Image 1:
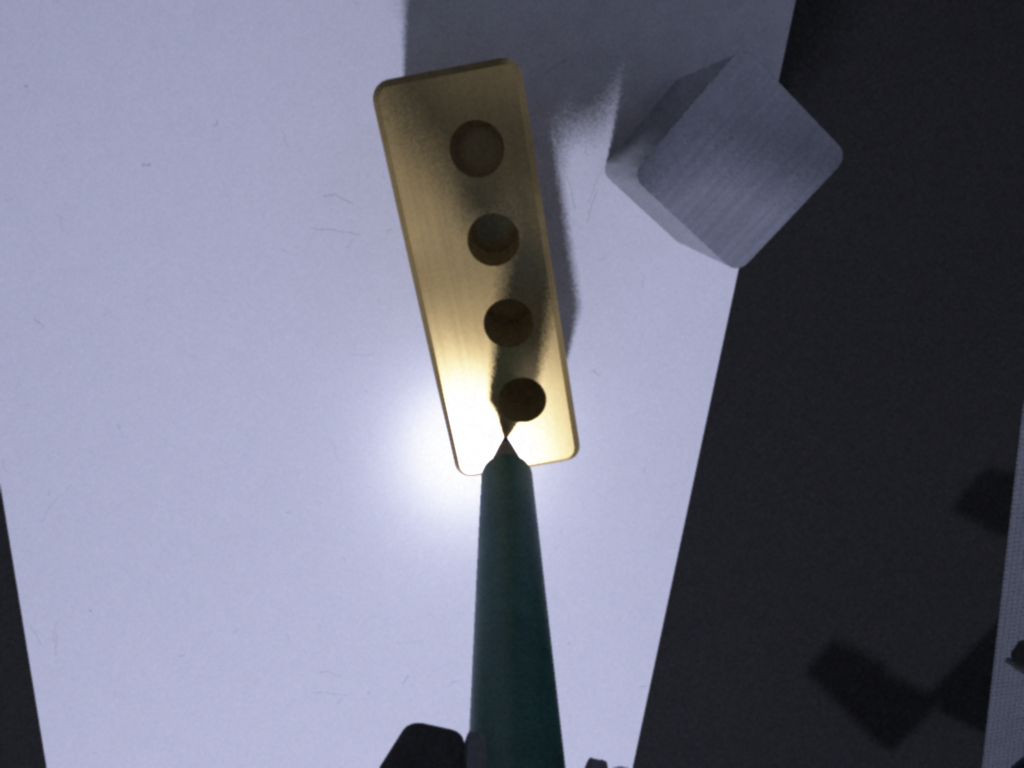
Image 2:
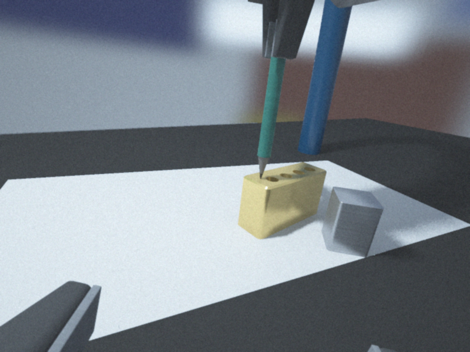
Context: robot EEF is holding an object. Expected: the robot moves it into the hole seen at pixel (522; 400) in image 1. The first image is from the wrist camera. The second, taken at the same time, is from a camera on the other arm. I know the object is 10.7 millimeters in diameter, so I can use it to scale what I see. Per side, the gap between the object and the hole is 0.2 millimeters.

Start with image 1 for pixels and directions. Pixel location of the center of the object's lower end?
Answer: (505, 438)

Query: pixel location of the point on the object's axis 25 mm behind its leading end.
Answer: (507, 488)

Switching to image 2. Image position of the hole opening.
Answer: (272, 179)

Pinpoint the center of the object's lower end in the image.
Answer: (260, 178)

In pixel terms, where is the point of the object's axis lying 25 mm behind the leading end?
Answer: (264, 149)

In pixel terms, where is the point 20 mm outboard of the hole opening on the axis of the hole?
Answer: (276, 156)

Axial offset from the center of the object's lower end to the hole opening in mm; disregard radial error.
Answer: 0.1 mm

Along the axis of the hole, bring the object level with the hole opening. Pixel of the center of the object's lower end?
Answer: (260, 178)

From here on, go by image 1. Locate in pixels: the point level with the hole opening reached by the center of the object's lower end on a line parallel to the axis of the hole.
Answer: (505, 438)

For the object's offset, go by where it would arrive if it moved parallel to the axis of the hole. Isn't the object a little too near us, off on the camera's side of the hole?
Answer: No

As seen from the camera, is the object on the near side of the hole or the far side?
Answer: far

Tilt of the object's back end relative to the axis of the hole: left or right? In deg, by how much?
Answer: 0°

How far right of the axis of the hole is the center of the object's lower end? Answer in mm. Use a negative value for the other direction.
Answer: -4.6

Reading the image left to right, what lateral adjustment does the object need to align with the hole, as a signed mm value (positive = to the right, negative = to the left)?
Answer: +4.6 mm

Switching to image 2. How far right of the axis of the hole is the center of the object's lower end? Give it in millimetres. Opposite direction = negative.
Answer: -9.8

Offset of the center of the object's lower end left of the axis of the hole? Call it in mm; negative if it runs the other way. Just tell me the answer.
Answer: 9.8
